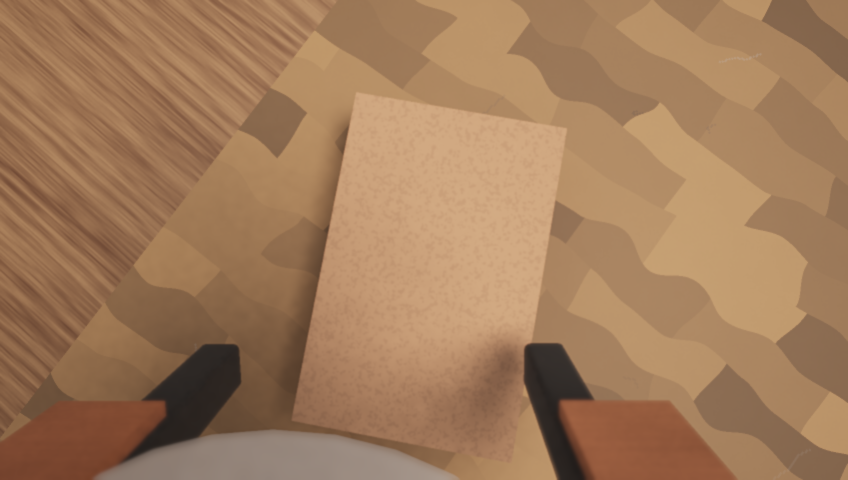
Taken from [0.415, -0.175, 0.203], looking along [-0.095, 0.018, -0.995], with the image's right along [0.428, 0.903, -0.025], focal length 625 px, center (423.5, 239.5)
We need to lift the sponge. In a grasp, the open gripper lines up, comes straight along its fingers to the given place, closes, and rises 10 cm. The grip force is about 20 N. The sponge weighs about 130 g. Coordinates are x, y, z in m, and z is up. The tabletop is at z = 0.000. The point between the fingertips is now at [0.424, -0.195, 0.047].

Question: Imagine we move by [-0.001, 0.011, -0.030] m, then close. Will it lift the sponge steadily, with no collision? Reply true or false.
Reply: true
